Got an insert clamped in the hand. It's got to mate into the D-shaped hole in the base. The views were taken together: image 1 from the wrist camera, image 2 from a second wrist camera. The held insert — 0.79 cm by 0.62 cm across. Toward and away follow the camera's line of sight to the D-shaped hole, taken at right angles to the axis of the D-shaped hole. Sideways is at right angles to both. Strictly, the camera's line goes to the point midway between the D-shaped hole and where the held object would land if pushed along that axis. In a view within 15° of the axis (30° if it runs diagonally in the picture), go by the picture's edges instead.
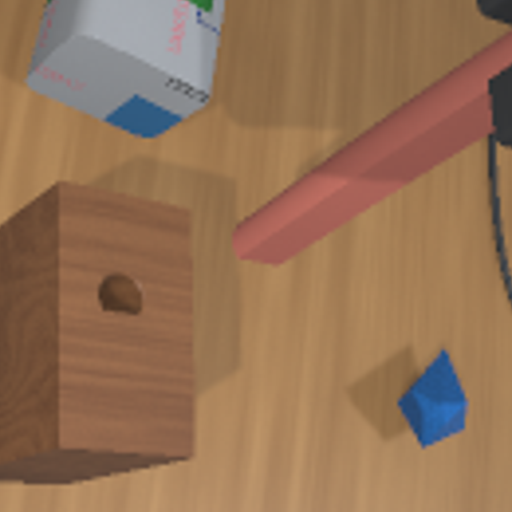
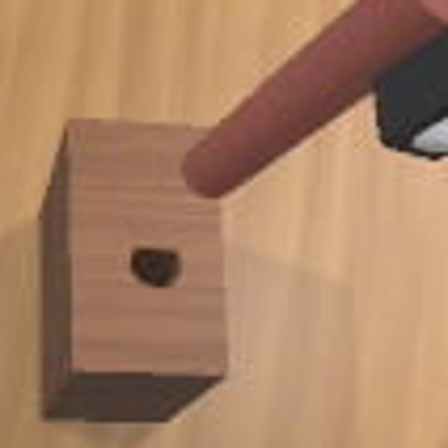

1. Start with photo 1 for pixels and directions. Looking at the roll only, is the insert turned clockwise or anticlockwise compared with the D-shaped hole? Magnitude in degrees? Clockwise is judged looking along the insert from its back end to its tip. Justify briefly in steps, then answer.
Across its tip, its midline runs from [254, 226] to [259, 267]
Matched to the D-shaped hole, that would run from [254, 226] to [259, 267]
So it's rolled about 0°
So: 0 degrees
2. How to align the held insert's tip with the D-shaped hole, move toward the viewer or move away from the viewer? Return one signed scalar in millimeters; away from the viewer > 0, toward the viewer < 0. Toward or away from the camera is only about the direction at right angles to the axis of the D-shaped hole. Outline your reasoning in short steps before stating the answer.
Photo 1: tip at [257, 247], D-shaped hole at [122, 297]
Photo 2: tip at [210, 170], D-shaped hole at [155, 263]
Let g be the gap along the axis, d the offset away from photo 1's camera, and s the offset downward in photo 1
s ≈ 1.6 mm
In photo 1 it looks 19.2 mm out along the axis: 0.57 g + 0.82 d - 0.01 s = 19.2
In photo 2 it looks 14.6 mm out along the axis: 0.37 g - 0.83 d + 0.42 s = 14.6
Solving: g = 35.2 mm, d = -1.1 mm
So: 1.1
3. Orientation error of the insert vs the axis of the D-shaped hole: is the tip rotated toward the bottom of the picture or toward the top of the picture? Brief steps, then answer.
Tip at [257, 247]
30 mm back along its center line: [402, 148]
If it were straight, that would be at [420, 178]
The difference has a component of 34.7 px toward the top of the picture
At about 8.88 px/mm, that's 34.7 / 8.88 = 3.9 mm
Its back end leans asin(3.9 / 30) = 7° that way, so its tip points toward the bottom of the picture
So: down
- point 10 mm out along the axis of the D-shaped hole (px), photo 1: [155, 281]
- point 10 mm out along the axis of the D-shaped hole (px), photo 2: [169, 244]
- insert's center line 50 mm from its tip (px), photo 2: [384, 32]
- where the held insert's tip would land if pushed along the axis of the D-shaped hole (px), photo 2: [156, 252]
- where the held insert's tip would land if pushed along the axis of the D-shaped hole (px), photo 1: [121, 308]
